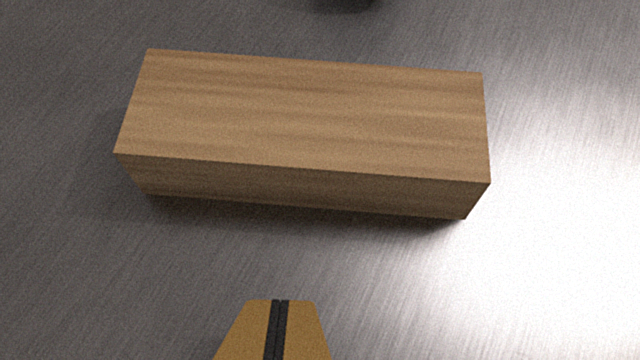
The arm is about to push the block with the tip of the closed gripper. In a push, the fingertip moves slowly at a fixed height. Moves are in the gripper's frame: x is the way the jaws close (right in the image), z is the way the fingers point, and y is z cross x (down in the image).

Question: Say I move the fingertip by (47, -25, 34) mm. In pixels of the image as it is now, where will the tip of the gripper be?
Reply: (444, 168)

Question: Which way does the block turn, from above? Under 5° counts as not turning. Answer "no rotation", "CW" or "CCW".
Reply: CCW
